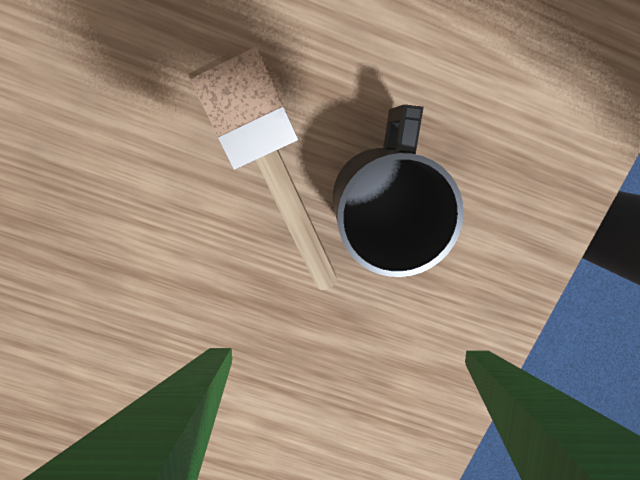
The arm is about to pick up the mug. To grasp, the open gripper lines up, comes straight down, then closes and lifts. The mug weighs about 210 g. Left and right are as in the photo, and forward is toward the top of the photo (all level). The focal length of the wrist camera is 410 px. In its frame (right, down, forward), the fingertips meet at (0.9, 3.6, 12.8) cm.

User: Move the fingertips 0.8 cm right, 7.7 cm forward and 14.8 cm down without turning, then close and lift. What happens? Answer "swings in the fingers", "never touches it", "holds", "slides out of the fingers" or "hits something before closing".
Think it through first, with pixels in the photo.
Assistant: Open fingertips: (288, 116) and (406, 118)
Their height above the table: 6.7 cm
Way in: a finger hits the mug at (409, 114).
Answer: hits something before closing

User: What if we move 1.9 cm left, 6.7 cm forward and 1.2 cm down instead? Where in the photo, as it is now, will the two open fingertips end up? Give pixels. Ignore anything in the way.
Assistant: (166, 134) and (410, 136)

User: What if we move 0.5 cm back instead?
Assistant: (232, 367) and (464, 369)

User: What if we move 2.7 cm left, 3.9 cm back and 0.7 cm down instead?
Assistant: (166, 442) and (373, 443)

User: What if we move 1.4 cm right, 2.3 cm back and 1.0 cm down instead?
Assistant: (280, 398) and (488, 400)

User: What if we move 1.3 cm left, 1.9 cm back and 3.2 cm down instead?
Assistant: (218, 354) and (401, 355)

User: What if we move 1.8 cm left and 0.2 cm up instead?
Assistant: (172, 357) and (408, 359)

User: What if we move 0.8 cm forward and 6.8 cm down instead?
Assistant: (261, 263) and (416, 265)

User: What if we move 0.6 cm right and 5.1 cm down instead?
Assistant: (270, 292) and (438, 294)
